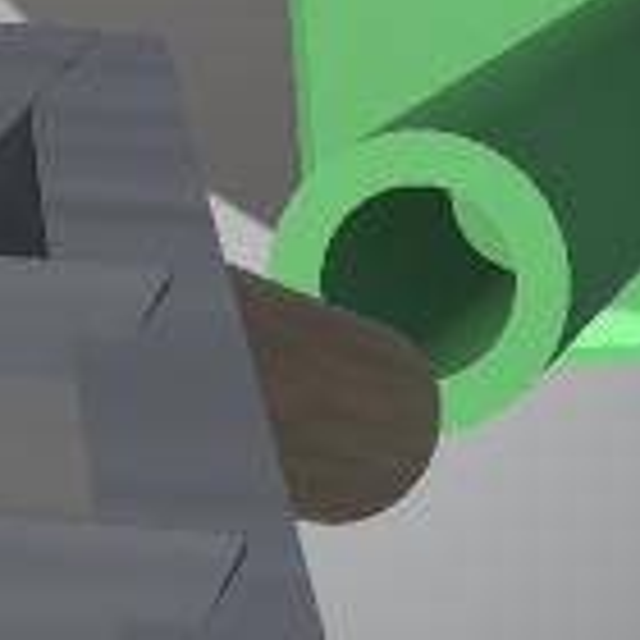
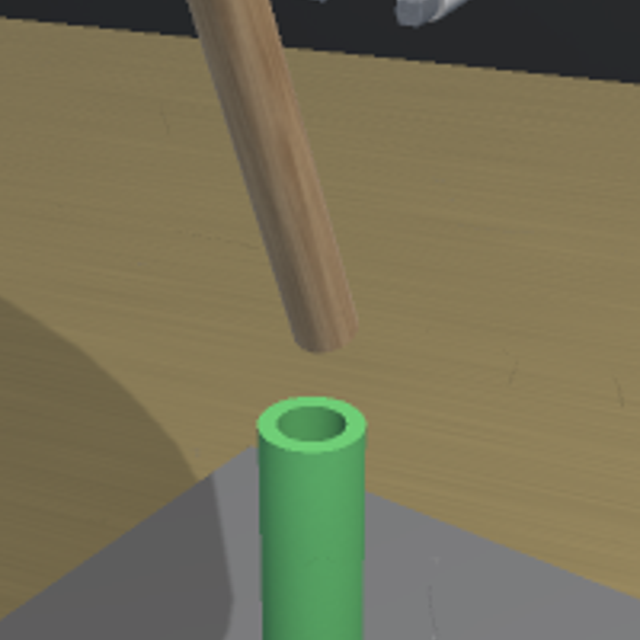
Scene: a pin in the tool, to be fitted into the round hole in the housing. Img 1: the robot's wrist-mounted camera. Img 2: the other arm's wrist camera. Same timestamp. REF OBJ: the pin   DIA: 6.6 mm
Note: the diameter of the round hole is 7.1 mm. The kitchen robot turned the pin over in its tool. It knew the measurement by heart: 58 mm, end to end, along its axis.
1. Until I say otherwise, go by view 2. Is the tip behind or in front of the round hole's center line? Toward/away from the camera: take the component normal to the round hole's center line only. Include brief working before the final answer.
View 2: tip at [326, 330], round hole at [311, 423]
View 1: tip at [341, 420], round hole at [418, 282]
Let g be the gap along the axis, d the offset away from view 2's camera, and s the offset to the right in view 2
s ≈ 1.5 mm
In view 2 it looks 9.3 mm out along the axis: 0.86 g + 0.52 d = 9.3
In view 1 it looks 2.0 mm across the axis (down is positive): 1.0 d + 0.02 s = 2.0
Solving: g = 9.6 mm, d = 2.0 mm
So: behind
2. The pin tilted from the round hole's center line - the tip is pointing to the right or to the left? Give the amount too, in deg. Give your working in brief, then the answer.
Tip at [326, 330]
30 mm back along its center line: [252, 81]
If it were straight, that would be at [326, 36]
The difference has a component of 73.0 px to the left
At about 11.27 px/mm, that's 73.0 / 11.27 = 6.5 mm
Its back end leans asin(6.5 / 30) = 13° that way, so its tip points to the right
So: 13° right
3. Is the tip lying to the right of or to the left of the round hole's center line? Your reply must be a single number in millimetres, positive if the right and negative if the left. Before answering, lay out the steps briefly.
Tip at [326, 330], round hole at [311, 423]
Gap along the axis ≈ 9.7 mm
Pushed straight in, it lands at [326, 413]
Its miss has a component of 14.6 px to the right
Scale that way ≈ 9.86 px/mm
Offset = 14.6 / 9.86 = 1.5 mm
So: 1.5
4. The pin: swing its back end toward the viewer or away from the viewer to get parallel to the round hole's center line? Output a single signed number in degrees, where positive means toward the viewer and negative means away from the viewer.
-14
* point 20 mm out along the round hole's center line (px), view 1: [237, 428]
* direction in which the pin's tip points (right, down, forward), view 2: [0.28, 0.71, 0.64]
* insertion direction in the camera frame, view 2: [0.05, 0.87, 0.48]
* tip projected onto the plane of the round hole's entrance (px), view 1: [420, 350]
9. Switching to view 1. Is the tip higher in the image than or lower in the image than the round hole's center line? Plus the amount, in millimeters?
2.4 mm lower
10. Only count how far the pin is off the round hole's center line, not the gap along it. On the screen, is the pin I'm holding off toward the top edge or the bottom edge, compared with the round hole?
bottom
